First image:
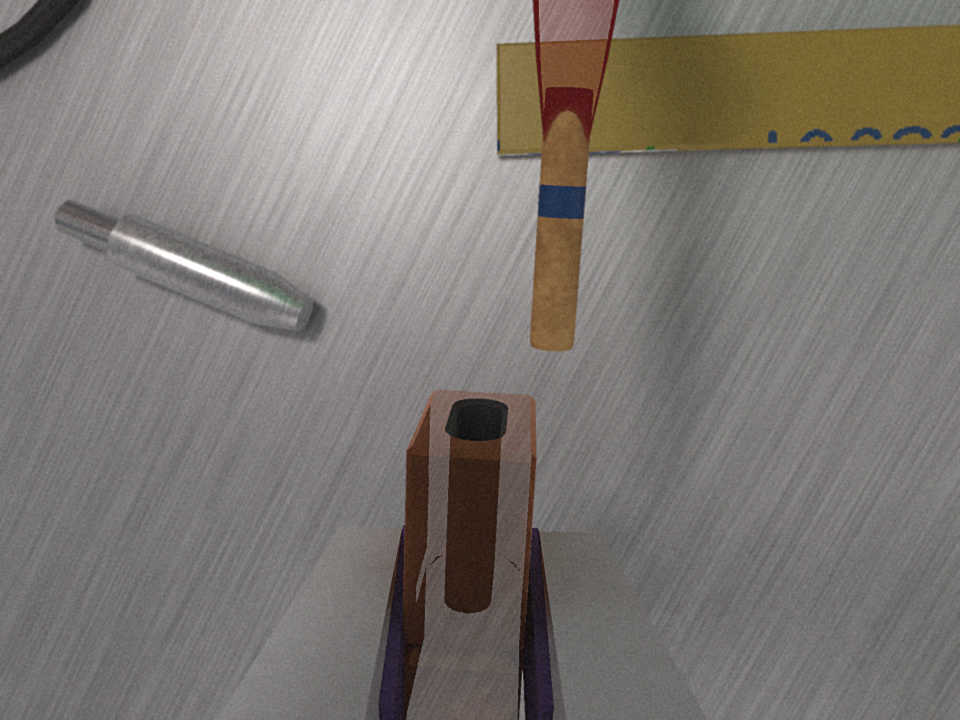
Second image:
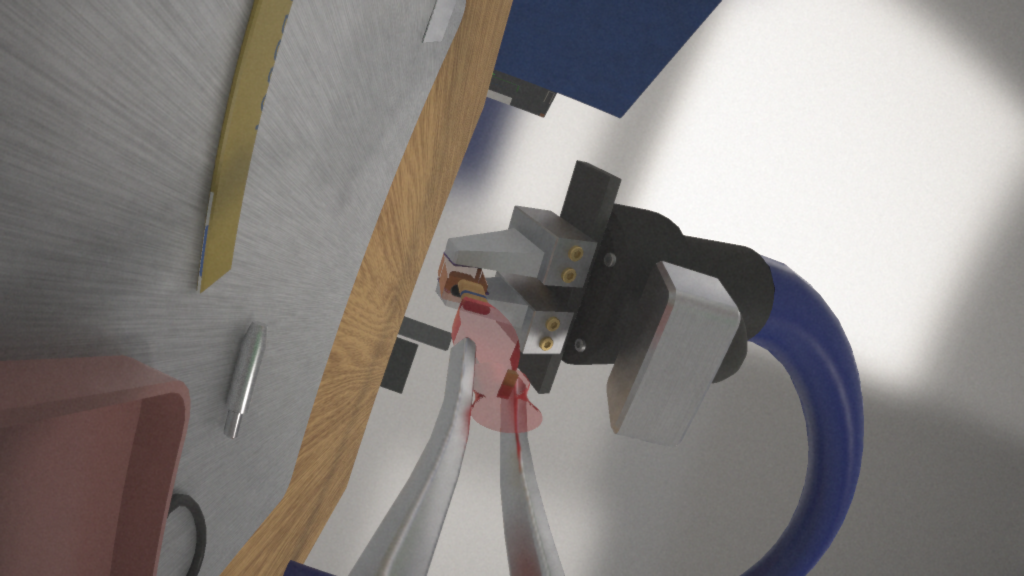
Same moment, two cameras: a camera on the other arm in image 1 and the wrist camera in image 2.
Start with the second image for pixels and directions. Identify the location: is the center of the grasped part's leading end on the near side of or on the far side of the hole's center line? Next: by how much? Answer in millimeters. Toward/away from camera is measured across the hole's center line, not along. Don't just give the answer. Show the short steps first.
The second image: tip at (470, 285), hole at (464, 292)
The first image: tip at (552, 338), hole at (478, 417)
Let g be the gap along the axis, d the offset away from the second image's camera, and s the offset to the right in the second image
s ≈ 2.2 mm
In the second image it looks -1.5 mm out along the axis: 0.41 g + 0.91 d - 0.01 s = -1.5
In the first image it looks 5.6 mm out along the axis: 0.95 g - 0.15 d - 0.29 s = 5.6
Solving: g = 5.9 mm, d = -4.3 mm
Final answer: Near side, 4.3 mm
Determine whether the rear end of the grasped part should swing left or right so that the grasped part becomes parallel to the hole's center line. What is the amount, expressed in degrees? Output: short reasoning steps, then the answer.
Tip at (470, 285)
50 mm back along its center line: (495, 373)
If it were straight, that would be at (494, 373)
The difference has a component of 0.4 px right
At about 4.55 px/mm, that's 0.4 / 4.55 = 0.1 mm
Its rear end leans asin(0.1 / 50) = 0° that way
Final answer: 0°
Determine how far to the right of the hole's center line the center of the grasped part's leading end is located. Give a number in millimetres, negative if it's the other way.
2.2
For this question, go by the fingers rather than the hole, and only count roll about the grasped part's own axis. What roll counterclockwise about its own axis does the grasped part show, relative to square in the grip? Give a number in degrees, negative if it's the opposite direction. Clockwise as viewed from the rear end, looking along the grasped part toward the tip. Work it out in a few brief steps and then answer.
Across its tip, its midline runs from (458, 282) to (482, 289)
Square in the fingers, that would run from (461, 277) to (479, 293)
So it's rolled about 24° counterclockwise
Final answer: 24
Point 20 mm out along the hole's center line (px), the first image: (491, 118)
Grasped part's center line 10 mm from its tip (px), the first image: (562, 187)
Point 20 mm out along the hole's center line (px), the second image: (471, 320)
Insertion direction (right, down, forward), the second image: [-0.17, -0.39, 0.90]
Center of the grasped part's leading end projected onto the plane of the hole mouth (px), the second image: (468, 278)
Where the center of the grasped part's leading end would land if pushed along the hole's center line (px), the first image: (546, 421)
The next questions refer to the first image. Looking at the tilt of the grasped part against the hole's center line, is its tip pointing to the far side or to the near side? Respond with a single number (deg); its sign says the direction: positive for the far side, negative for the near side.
0
